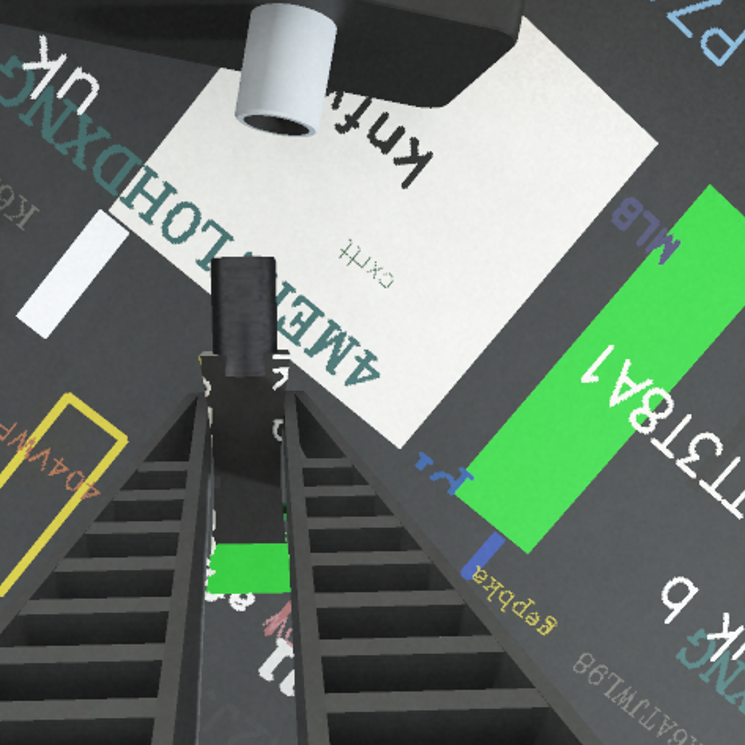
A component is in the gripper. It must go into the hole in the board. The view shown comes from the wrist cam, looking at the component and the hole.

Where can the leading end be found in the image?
(243, 257)
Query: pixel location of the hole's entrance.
(276, 125)
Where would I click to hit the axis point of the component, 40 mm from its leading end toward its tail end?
(249, 526)
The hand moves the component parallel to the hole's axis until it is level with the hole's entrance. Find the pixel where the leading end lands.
(267, 113)
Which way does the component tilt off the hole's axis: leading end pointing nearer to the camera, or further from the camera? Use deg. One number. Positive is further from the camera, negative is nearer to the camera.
0
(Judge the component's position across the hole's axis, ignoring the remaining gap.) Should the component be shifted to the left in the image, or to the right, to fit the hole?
It should be shifted to the right.
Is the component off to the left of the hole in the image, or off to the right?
It's off to the left.
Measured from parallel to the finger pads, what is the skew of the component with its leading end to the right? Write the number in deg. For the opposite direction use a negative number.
0
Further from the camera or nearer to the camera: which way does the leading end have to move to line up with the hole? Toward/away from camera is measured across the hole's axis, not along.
further
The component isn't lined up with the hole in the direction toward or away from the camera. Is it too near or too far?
Too near
